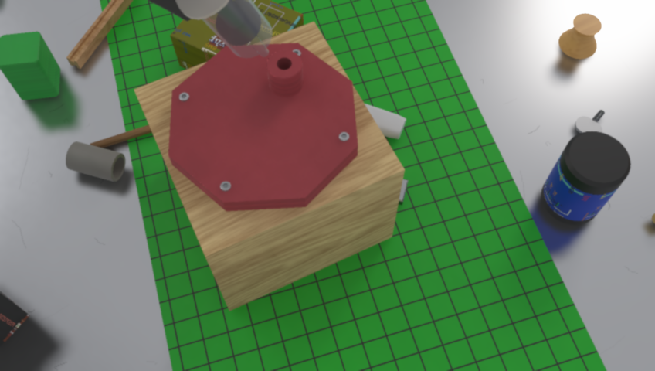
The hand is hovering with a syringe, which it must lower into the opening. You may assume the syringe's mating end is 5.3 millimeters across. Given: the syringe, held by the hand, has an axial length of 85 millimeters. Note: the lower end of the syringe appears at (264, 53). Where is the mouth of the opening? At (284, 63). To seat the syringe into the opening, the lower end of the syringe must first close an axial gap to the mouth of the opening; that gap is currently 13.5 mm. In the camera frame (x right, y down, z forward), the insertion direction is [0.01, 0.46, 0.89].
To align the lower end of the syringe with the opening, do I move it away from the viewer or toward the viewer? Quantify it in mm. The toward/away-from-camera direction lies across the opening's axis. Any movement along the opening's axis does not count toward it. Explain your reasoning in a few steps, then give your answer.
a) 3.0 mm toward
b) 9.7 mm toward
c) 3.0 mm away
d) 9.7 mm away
Lower end at (264, 53), opening at (284, 63)
Gap along the axis ≈ 13.5 mm
Pushed straight in, it lands at (267, 70)
Its miss has a component of 5.0 px toward the viewer
Scale that way ≈ 1.65 px/mm
Offset = 5.0 / 1.65 = 3.0 mm
So: c
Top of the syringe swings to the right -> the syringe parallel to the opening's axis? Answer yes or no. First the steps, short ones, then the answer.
Lower end at (264, 53)
30 mm back along its center line: (237, 22)
If it were straight, that would be at (258, 8)
The difference has a component of 21.9 px to the left
At about 2.33 px/mm, that's 21.9 / 2.33 = 9.4 mm
Its top leans asin(9.4 / 30) = 18° that way, so its lower end points to the right
So: yes
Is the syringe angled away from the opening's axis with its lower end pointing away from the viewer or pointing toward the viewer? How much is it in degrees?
away, 9°
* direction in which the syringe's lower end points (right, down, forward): [0.30, 0.27, 0.92]
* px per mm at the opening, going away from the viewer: 1.6
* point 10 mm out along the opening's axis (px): (282, 50)
